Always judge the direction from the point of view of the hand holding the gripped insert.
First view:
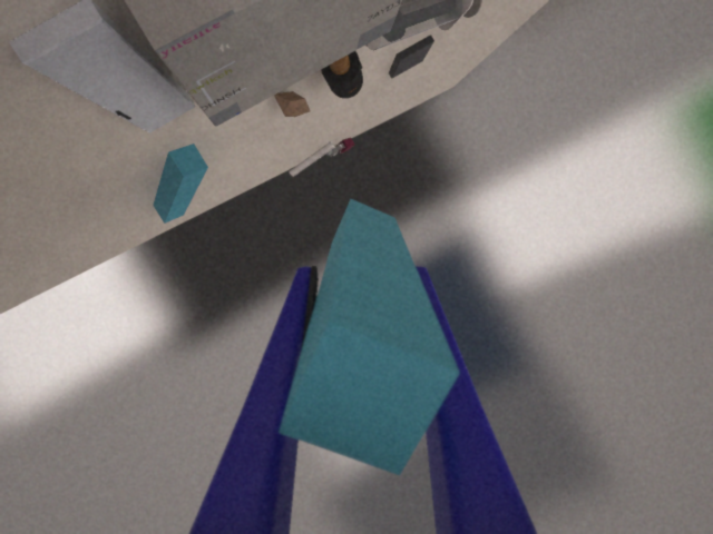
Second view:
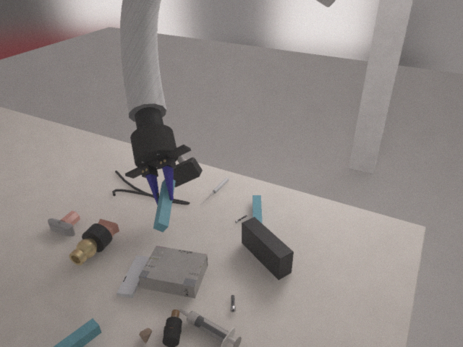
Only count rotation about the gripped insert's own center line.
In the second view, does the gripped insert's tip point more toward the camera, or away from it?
toward
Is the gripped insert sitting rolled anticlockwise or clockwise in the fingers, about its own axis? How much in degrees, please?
24° clockwise
